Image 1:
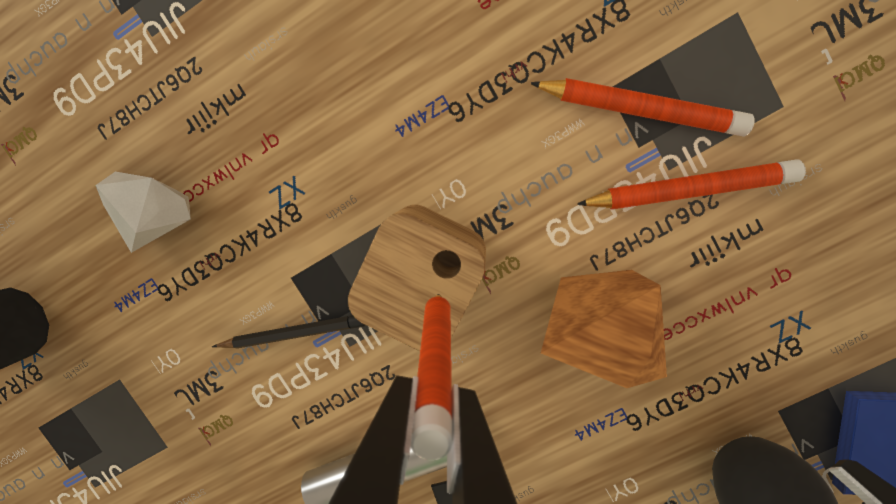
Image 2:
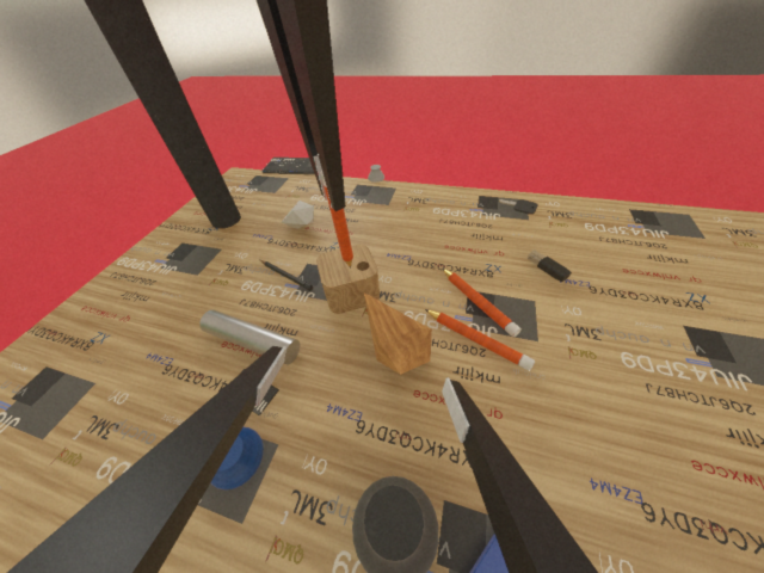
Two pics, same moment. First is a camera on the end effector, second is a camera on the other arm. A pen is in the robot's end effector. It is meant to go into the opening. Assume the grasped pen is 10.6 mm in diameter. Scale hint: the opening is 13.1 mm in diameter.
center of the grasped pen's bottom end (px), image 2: (350, 267)
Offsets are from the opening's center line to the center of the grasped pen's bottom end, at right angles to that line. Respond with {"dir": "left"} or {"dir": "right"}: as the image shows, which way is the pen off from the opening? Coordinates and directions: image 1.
{"dir": "left"}
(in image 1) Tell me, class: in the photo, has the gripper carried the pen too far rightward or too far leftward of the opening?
It has carried it too far leftward.
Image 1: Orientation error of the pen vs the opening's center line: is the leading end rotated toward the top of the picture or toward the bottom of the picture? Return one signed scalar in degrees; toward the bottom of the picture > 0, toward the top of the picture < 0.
-5
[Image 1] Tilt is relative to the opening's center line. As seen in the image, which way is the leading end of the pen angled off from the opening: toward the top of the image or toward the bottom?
top
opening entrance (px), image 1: (446, 264)
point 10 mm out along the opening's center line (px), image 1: (444, 269)
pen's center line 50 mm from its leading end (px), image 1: (435, 345)
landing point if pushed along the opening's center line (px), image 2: (350, 271)
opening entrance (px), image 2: (362, 266)
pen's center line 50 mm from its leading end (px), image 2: (341, 230)
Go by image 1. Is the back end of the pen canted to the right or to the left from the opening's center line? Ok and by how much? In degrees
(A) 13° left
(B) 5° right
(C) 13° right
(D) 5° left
B
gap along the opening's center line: 4 mm
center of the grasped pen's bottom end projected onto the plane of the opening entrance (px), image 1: (439, 292)
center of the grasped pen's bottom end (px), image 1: (438, 294)
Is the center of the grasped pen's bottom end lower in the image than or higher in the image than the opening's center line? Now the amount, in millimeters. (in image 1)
lower, 13 mm
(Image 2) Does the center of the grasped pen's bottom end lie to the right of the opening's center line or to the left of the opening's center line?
left
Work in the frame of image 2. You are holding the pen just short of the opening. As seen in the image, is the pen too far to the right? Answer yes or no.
No
